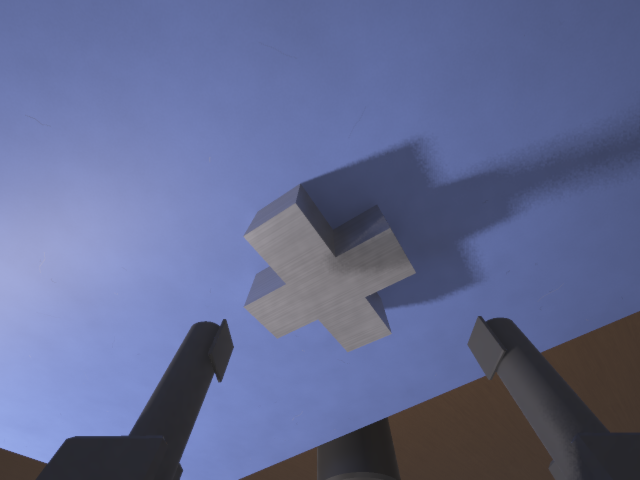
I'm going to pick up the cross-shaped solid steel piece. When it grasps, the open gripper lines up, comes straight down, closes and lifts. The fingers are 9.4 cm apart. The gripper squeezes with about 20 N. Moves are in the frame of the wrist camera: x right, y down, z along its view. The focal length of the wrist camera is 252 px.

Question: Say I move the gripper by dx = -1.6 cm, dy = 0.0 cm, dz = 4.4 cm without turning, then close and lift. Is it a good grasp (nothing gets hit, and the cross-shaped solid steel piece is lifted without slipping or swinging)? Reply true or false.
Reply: false

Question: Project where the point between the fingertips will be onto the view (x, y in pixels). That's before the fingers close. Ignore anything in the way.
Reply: (313, 303)

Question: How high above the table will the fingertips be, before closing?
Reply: 1.6 cm

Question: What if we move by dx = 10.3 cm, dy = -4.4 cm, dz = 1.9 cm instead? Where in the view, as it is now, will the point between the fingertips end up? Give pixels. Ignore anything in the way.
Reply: (566, 222)

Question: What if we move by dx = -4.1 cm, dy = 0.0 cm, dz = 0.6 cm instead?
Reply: (248, 326)

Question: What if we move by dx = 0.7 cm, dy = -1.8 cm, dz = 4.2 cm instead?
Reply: (354, 271)
